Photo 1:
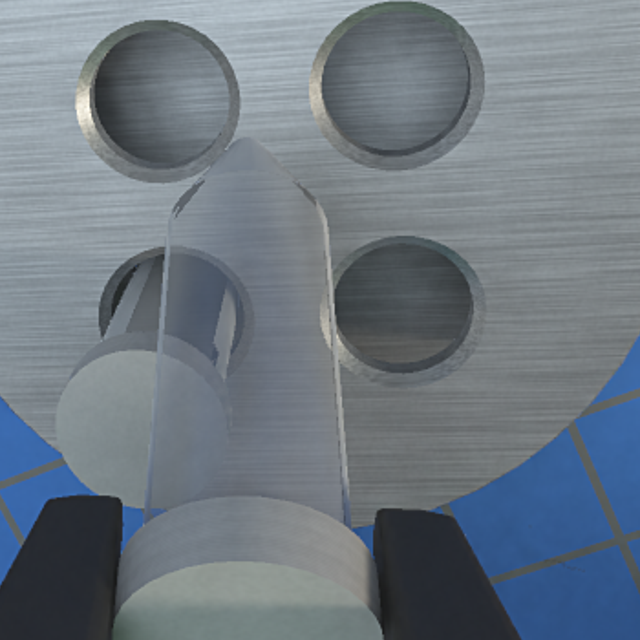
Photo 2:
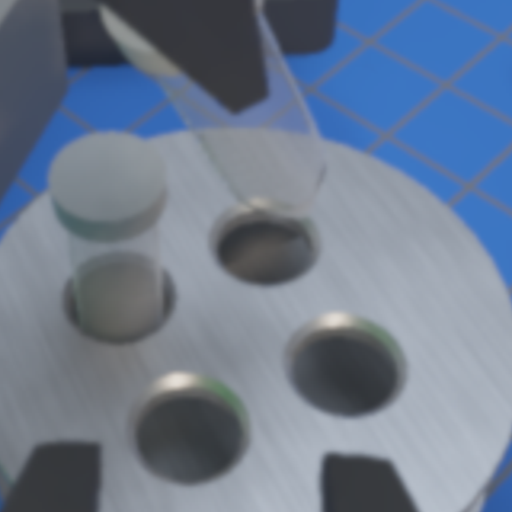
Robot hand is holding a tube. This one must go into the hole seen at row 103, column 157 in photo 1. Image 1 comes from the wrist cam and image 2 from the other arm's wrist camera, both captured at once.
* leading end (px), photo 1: (246, 152)
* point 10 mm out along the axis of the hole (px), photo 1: (149, 114)
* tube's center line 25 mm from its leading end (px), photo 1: (246, 262)
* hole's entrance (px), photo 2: (264, 241)
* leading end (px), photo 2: (299, 208)
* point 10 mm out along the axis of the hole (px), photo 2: (266, 216)
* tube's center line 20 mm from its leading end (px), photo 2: (275, 165)
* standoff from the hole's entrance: 3.32 cm
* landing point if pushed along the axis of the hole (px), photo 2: (290, 294)
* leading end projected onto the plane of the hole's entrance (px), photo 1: (258, 107)

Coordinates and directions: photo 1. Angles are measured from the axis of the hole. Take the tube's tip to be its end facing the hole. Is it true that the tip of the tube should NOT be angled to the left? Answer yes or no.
yes

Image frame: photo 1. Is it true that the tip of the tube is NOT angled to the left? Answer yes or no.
no

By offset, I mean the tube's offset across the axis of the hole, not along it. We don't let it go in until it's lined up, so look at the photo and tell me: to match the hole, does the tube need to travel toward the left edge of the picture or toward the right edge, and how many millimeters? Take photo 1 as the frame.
Toward the left edge, 17.3 mm

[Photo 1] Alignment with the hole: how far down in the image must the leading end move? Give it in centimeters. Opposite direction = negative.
-0.01

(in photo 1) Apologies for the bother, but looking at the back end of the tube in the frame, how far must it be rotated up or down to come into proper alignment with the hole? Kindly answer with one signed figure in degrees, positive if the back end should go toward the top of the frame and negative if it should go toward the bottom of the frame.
+21.3°

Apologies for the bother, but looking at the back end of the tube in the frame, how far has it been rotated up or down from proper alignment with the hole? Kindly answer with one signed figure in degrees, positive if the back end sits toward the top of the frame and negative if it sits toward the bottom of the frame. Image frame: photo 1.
-21.3°

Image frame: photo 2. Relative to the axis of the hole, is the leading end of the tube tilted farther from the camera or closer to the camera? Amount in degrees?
13.4 degrees farther

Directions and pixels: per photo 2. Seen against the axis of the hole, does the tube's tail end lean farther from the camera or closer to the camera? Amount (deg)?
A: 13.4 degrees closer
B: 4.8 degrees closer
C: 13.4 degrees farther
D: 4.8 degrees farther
A
